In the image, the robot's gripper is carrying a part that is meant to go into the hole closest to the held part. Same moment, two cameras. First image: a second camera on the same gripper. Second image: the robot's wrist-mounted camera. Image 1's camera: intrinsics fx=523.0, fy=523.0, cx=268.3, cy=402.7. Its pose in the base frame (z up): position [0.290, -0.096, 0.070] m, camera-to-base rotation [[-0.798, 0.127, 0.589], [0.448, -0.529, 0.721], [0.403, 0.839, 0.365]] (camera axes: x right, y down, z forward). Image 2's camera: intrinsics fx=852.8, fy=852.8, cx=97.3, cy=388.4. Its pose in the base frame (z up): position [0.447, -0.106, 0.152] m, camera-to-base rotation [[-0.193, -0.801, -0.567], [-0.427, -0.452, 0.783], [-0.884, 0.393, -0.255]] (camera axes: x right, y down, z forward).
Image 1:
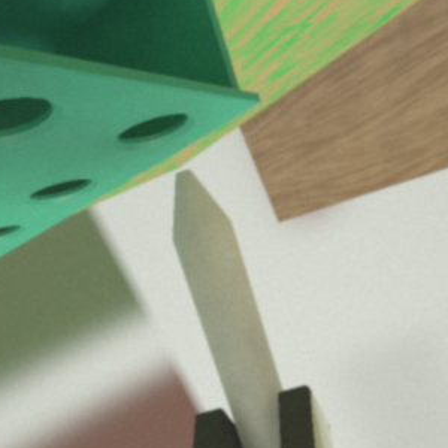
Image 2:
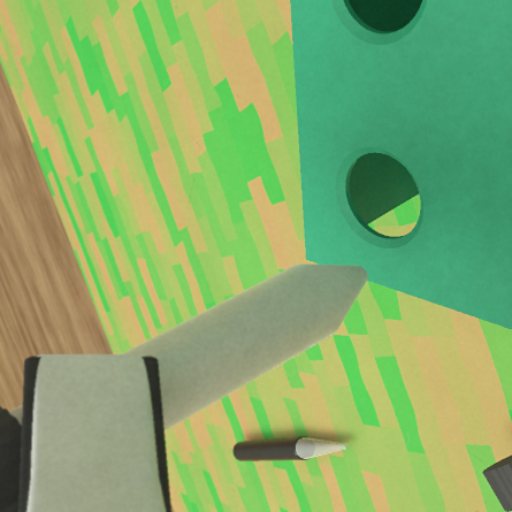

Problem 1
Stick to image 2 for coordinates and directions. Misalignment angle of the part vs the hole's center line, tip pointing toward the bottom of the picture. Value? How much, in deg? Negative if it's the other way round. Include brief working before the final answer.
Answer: Tip at (360,274)
50 mm back along its center line: (145,391)
If it were straight, that would be at (152,405)
The difference has a component of 15.7 px toward the top of the picture
At about 6.26 px/mm, that's 15.7 / 6.26 = 2.5 mm
Its tail end leans asin(2.5 / 50) = 3° that way, so its tip points toward the bottom of the picture
=> 3

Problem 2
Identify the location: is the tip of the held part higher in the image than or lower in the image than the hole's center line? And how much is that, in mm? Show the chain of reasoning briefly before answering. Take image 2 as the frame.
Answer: Tip at (360,274), hole at (377,199)
Gap along the axis ≈ 12.1 mm
Pushed straight in, it lands at (402,247)
Its miss has a component of 54.7 px toward the bottom of the picture
Scale that way ≈ 5.31 px/mm
Offset = 54.7 / 5.31 = 10.3 mm
=> 10.3 mm lower
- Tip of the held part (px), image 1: (183,172)
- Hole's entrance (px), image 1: (154,133)
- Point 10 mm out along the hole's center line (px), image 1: (169,176)
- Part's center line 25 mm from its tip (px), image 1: (218,283)
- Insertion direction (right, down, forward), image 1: [-0.31, -0.92, -0.22]
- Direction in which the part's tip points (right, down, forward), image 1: [-0.29, -0.92, -0.27]
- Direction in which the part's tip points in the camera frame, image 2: [0.81, -0.43, 0.40]
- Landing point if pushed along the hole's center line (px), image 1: (163,114)
